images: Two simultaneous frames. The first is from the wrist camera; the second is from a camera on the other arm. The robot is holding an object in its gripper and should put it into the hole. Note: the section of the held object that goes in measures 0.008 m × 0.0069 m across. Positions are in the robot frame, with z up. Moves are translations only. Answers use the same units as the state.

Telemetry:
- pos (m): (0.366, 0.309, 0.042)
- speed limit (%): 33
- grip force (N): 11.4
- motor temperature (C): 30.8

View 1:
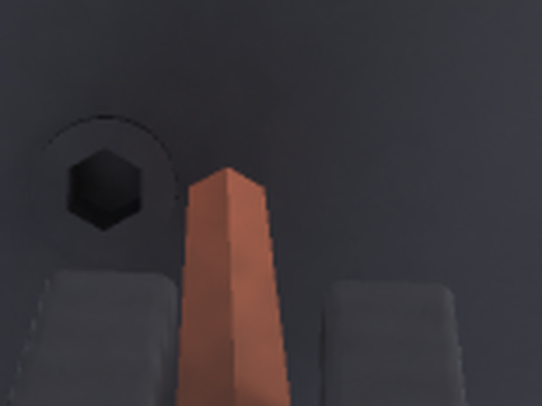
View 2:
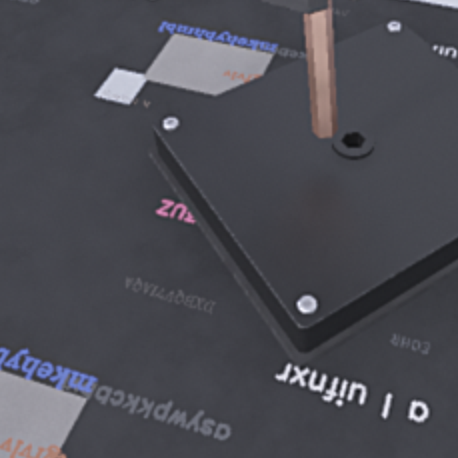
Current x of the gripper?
0.366 m

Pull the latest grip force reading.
11.4 N
